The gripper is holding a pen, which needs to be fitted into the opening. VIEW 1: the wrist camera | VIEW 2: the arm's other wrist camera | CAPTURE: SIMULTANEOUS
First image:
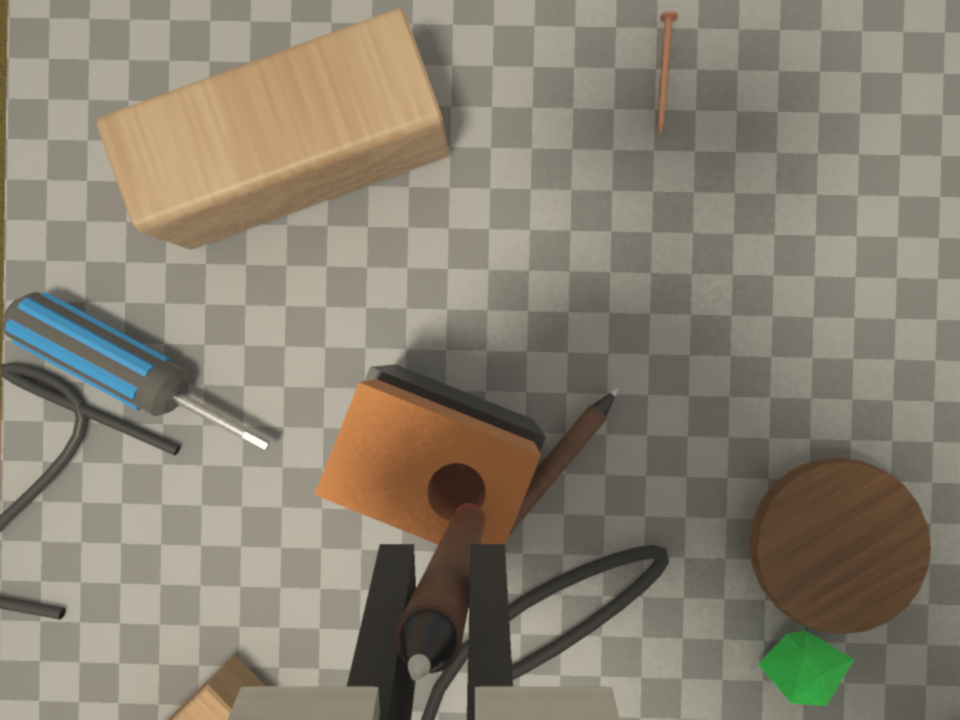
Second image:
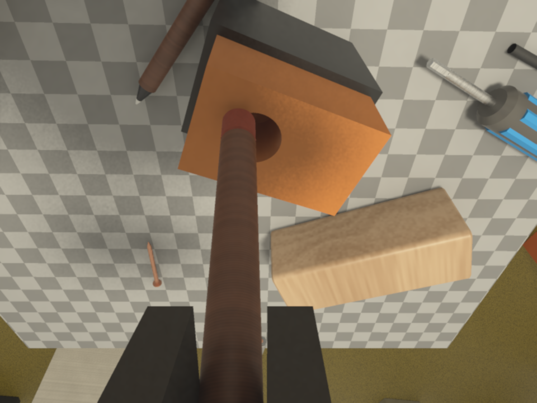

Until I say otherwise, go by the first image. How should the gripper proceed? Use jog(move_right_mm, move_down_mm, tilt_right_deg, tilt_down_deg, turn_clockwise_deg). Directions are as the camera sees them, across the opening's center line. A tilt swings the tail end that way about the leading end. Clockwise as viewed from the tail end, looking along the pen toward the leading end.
jog(-3.6, -6.7, 2, 5, 0)
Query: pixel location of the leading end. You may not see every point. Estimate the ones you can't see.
(469, 518)
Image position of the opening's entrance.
(456, 492)
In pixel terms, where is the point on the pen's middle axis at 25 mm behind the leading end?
(463, 537)
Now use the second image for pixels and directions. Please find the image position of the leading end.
(238, 120)
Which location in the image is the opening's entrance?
(253, 138)
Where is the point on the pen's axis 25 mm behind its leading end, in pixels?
(237, 184)
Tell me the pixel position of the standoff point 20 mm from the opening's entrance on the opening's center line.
(251, 181)
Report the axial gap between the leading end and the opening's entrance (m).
0.0019
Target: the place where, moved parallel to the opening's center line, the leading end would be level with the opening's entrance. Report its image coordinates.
(239, 117)
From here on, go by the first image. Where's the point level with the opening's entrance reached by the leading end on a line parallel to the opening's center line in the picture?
(469, 516)
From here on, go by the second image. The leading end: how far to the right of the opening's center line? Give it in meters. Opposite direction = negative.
-0.0043
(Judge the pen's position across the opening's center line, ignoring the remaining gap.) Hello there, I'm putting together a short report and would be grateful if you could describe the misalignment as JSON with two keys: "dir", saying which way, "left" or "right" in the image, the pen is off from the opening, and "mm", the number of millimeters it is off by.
{"dir": "left", "mm": 4.3}
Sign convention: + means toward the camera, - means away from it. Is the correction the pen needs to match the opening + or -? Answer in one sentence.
The correction is -.
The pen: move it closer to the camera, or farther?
Farther
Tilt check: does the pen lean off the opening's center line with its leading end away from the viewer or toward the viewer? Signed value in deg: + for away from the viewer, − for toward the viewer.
-5
